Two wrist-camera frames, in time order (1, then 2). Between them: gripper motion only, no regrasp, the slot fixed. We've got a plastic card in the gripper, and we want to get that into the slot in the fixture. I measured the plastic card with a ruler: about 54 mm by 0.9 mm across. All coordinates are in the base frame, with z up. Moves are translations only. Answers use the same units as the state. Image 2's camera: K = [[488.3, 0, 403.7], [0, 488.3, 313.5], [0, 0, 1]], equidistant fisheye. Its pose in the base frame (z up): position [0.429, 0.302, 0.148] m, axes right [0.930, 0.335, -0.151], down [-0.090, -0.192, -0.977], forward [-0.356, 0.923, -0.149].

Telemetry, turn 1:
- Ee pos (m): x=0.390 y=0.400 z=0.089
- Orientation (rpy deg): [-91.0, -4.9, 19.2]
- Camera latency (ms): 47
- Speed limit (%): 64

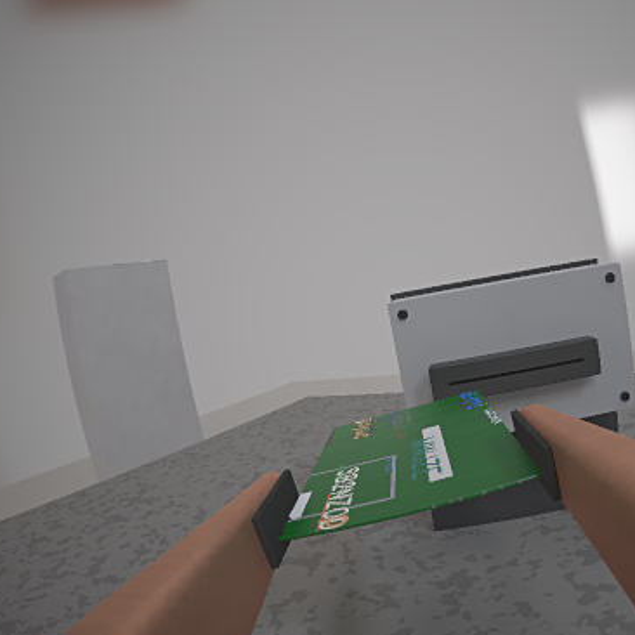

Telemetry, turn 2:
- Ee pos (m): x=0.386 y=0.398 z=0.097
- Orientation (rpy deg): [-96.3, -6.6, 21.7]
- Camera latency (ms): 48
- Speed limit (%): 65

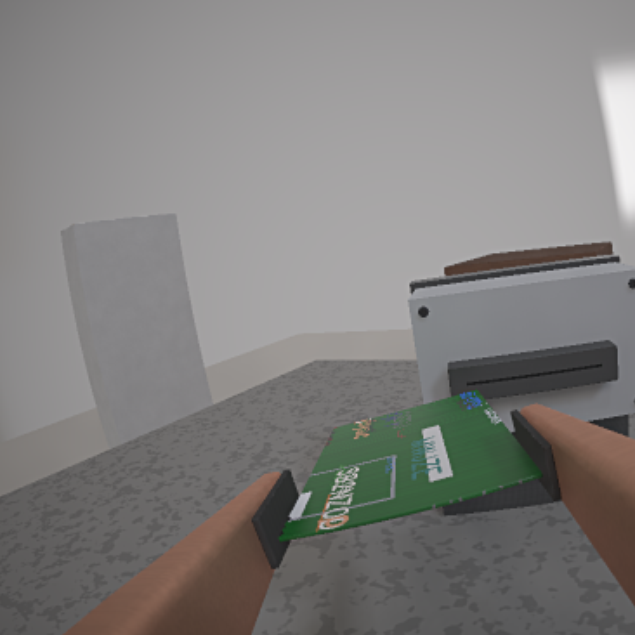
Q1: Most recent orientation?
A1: [-96.3, -6.6, 21.7]

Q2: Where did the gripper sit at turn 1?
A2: x=0.390 y=0.400 z=0.089
